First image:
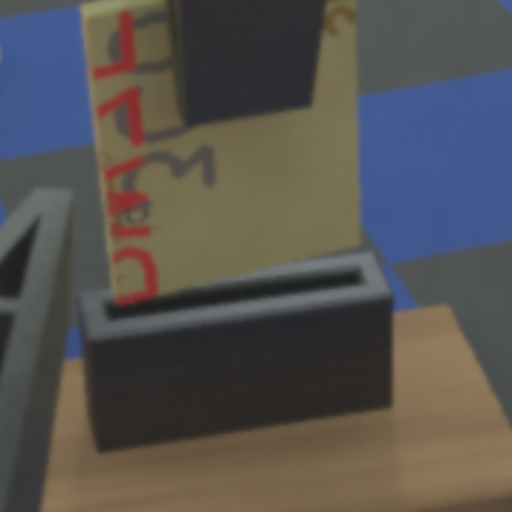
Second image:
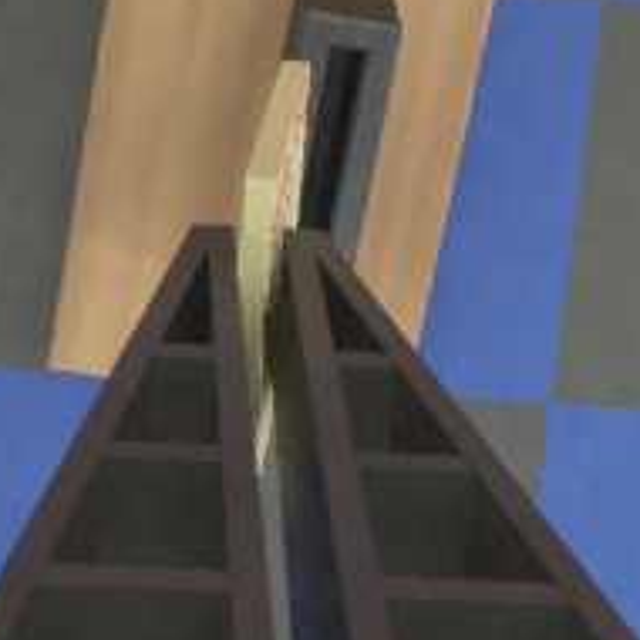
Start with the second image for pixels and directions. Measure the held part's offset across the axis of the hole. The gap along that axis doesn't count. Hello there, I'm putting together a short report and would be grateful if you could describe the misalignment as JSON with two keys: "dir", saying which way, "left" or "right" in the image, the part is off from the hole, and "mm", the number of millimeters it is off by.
{"dir": "left", "mm": 2.7}

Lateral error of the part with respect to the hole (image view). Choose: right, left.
Left

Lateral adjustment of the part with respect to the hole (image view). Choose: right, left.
Right

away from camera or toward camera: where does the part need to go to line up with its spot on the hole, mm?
away from camera, 0.9 mm

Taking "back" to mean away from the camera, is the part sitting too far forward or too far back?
too far forward

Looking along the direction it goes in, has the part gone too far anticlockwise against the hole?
Yes

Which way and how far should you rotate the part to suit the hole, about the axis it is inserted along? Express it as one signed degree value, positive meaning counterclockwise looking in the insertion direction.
-6°

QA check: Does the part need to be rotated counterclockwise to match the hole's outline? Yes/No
No

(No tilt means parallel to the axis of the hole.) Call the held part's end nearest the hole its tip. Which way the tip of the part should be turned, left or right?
It should be turned to the left.

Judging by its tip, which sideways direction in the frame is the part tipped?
Right

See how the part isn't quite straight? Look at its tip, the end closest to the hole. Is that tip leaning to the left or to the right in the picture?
Right

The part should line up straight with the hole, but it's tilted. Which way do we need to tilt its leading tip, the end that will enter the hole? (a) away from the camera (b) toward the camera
b

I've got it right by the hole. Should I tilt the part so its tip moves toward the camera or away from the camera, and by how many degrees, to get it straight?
Tip toward the camera, 4°

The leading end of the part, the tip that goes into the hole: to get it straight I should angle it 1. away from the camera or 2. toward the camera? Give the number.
2
